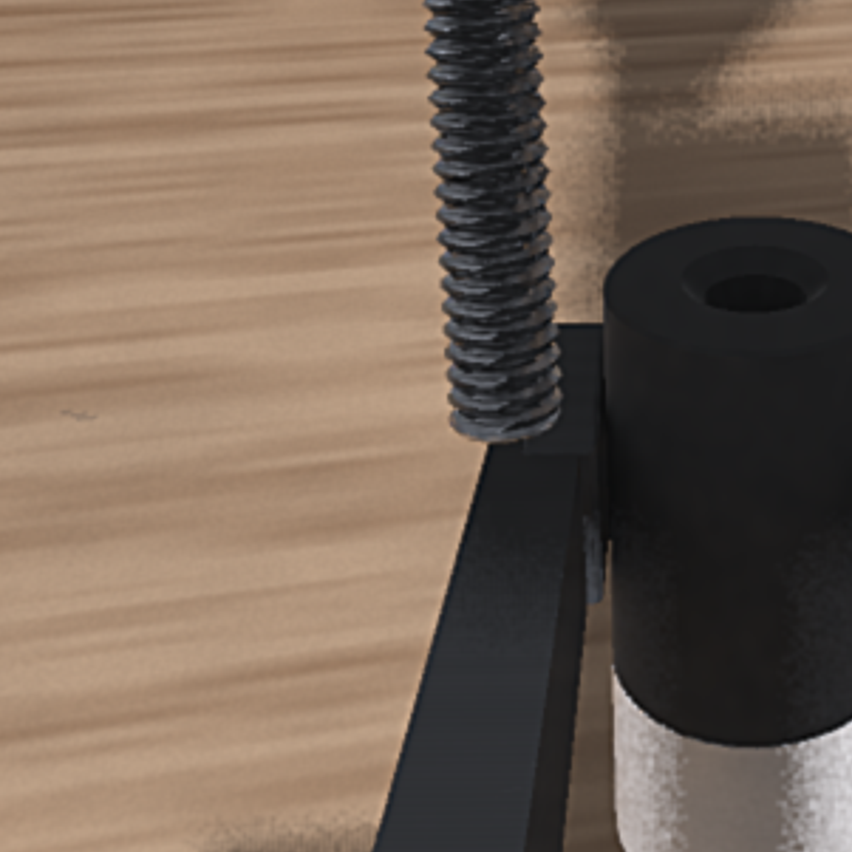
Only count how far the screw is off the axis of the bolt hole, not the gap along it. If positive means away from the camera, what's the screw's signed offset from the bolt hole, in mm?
-23 mm
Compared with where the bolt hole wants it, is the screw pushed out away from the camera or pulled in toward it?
Pulled in
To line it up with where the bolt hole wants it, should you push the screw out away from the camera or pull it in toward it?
Push out
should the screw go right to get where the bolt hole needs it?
yes
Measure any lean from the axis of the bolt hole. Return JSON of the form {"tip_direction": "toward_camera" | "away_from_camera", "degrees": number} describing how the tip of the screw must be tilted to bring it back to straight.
{"tip_direction": "away_from_camera", "degrees": 5.8}
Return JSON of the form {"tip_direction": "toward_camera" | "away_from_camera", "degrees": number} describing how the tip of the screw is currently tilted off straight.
{"tip_direction": "toward_camera", "degrees": 5.8}
